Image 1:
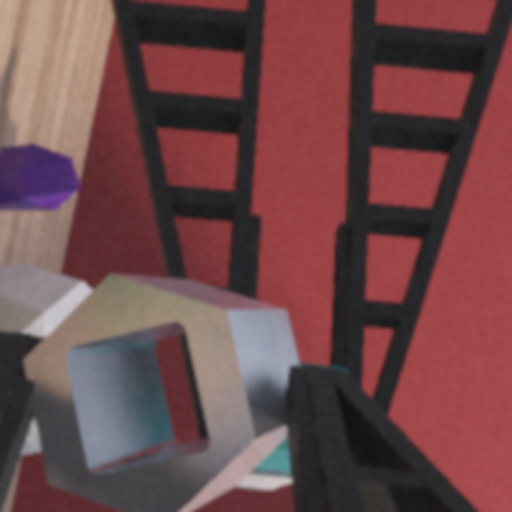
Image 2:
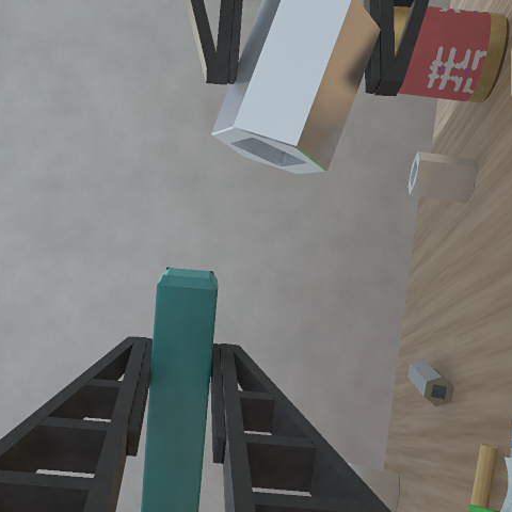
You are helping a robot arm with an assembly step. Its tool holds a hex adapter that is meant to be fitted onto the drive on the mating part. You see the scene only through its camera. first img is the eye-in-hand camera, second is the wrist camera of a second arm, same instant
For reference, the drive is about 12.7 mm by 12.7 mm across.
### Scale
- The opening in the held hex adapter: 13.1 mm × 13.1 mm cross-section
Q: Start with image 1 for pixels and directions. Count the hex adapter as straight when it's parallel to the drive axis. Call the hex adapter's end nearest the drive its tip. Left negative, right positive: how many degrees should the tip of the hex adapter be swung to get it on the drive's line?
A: -17.0°
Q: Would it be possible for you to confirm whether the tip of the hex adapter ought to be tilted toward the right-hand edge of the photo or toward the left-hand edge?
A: It ought to be tilted toward the left-hand edge.
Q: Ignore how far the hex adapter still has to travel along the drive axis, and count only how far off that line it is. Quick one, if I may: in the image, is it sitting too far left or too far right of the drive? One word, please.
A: left
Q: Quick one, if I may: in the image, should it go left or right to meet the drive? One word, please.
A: right
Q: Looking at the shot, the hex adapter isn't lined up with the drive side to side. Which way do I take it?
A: Right
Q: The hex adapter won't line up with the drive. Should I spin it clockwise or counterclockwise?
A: Spin it 18.4° clockwise.
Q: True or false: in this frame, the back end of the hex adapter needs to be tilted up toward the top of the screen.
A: True
